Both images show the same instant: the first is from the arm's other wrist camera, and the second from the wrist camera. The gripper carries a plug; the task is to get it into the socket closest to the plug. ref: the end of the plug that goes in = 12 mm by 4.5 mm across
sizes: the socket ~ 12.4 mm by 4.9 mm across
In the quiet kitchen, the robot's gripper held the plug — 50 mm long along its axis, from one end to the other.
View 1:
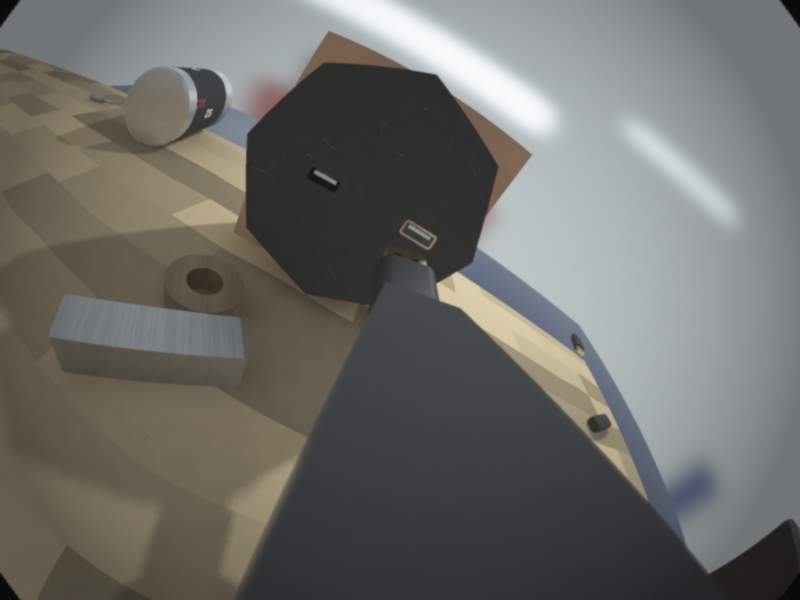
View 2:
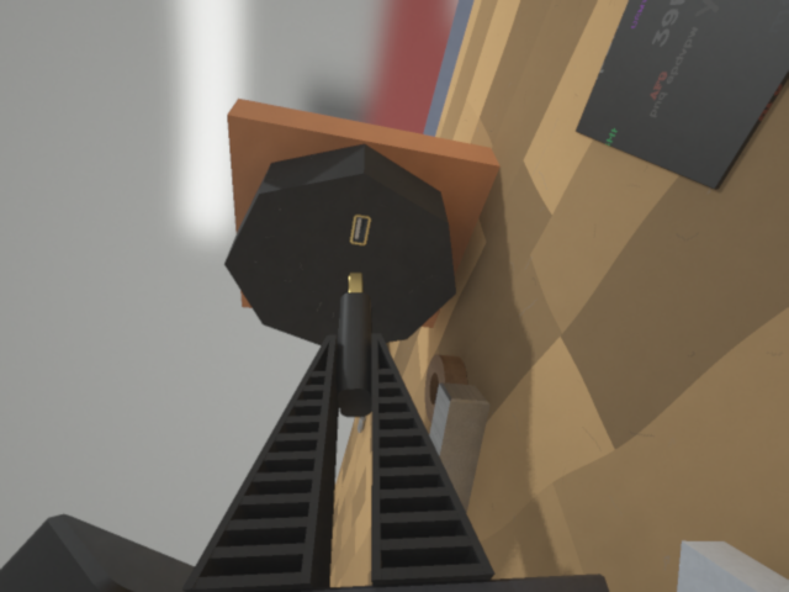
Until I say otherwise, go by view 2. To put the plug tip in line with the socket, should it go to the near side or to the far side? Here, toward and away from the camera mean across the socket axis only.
near side

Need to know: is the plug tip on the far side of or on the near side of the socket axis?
far side

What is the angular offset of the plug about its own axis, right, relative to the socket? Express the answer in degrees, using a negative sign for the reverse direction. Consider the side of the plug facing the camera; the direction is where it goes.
-11.7

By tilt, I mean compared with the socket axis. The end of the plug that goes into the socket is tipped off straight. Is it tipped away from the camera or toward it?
away

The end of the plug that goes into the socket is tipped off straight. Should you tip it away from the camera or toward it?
toward

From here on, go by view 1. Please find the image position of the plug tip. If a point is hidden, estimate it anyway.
(404, 256)

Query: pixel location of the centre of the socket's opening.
(418, 234)

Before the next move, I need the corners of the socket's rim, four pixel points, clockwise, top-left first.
(408, 221), (435, 238), (428, 248), (401, 231)

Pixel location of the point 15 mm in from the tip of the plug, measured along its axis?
(404, 281)

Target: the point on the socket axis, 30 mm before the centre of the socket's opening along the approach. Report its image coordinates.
(418, 268)

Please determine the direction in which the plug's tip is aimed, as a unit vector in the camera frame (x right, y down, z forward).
[0.01, -0.55, 0.83]

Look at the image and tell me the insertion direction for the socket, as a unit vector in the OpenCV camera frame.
[0.05, -0.52, 0.85]

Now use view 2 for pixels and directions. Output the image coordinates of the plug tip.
(356, 285)

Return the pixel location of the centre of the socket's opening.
(360, 230)

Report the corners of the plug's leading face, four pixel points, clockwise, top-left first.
(349, 273), (362, 272), (363, 298), (351, 298)

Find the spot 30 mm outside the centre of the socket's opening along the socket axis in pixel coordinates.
(358, 280)

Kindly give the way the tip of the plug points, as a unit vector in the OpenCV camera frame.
[-0.06, -0.66, 0.75]

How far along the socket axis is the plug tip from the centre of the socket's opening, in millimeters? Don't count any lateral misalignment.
27.4 mm

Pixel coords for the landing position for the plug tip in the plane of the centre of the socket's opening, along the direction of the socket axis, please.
(358, 240)

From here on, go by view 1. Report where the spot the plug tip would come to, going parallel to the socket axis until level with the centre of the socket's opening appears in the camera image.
(406, 228)

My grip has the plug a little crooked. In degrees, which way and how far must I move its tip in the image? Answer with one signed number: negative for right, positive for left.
-2.6°

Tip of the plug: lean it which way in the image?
Right
